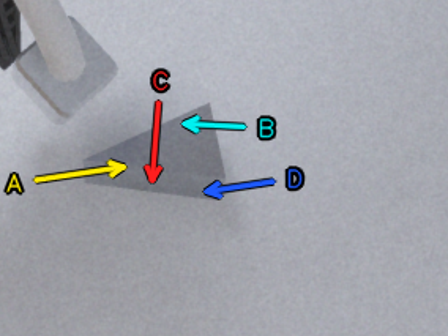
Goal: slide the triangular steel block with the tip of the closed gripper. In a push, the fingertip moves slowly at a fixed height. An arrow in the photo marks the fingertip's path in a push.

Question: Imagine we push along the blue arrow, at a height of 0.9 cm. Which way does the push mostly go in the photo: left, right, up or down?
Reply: left

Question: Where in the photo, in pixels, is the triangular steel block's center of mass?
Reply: [170, 158]

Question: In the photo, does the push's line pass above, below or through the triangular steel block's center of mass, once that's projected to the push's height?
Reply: Below it

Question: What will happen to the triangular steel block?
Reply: It slides, and turns clockwise by about 30° (seen from above).
